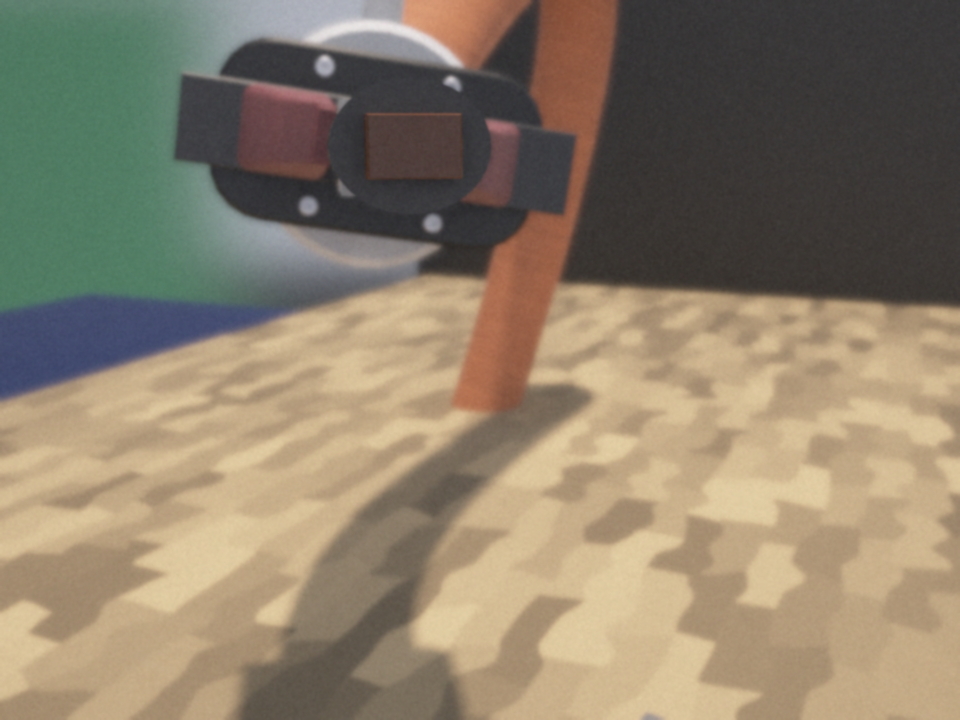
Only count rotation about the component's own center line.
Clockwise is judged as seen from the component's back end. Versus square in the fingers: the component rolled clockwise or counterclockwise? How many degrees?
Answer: clockwise, 9 deg
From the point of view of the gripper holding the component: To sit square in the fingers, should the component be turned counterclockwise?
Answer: yes
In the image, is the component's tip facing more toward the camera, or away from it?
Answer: toward
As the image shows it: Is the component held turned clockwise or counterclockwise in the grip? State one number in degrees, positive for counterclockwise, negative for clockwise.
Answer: 9
